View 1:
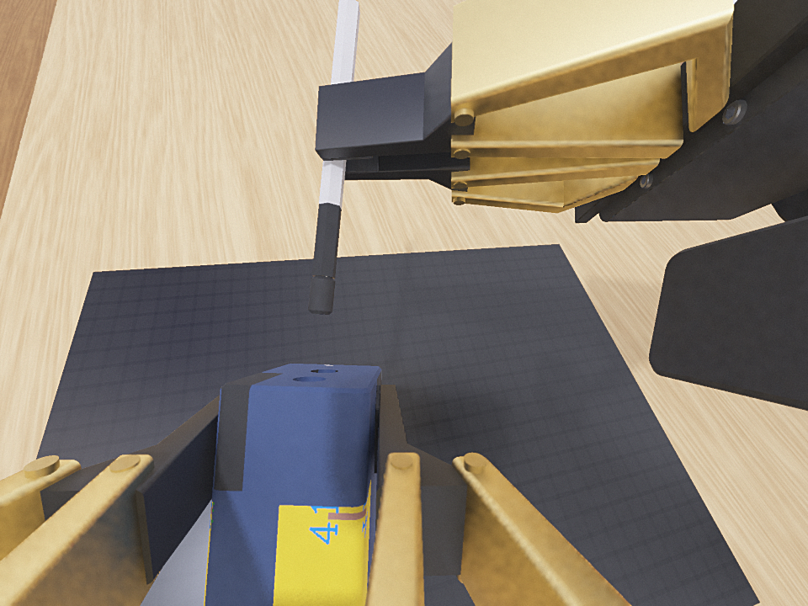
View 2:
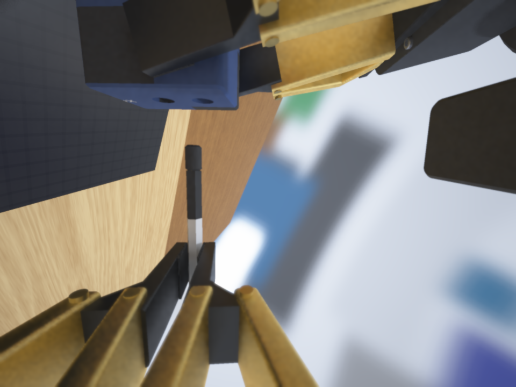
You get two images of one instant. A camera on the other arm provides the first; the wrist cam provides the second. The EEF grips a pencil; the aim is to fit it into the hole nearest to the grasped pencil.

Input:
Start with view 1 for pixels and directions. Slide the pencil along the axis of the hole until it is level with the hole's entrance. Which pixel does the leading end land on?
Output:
(316, 376)
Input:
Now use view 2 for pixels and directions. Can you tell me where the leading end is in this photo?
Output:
(193, 145)
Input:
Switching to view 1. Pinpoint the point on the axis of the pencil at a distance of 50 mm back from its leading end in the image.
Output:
(334, 164)
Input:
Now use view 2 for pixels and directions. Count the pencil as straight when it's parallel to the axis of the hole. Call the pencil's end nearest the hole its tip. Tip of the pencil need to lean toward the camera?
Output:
Yes
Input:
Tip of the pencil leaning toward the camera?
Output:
No
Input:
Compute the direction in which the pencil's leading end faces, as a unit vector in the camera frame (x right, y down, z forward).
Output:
[0.03, -0.99, -0.14]
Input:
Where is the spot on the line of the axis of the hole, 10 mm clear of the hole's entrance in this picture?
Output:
(203, 123)
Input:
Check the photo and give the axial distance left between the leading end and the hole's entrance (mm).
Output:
19.9 mm
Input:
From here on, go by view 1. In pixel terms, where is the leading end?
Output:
(320, 314)
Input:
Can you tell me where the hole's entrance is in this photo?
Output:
(309, 379)
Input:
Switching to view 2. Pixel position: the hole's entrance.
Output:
(202, 101)
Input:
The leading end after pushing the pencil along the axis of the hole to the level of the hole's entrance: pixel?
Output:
(192, 100)
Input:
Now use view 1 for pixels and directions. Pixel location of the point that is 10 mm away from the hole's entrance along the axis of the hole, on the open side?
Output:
(311, 345)
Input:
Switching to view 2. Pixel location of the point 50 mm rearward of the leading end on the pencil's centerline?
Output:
(195, 245)
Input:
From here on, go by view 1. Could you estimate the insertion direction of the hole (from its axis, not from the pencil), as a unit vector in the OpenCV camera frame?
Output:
[-0.03, 1.00, -0.08]
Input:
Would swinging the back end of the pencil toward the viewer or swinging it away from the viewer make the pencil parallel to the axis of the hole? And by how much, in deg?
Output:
away, 1 degree
